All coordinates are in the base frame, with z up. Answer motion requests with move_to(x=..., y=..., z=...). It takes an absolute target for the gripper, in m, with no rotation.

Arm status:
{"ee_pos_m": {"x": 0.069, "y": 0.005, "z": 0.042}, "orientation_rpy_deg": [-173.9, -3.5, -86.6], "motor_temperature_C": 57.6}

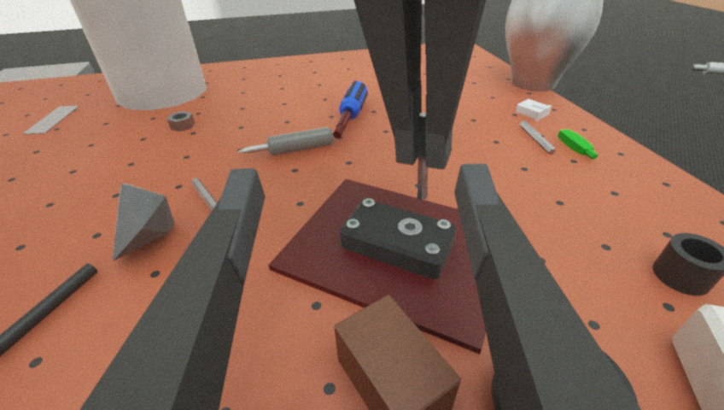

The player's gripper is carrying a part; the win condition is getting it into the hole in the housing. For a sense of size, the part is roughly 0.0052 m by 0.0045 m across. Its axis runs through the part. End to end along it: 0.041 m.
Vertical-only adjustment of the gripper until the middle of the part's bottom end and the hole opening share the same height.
move_to(x=0.069, y=0.005, z=0.037)
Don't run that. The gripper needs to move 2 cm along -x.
move_to(x=0.049, y=0.005, z=0.042)
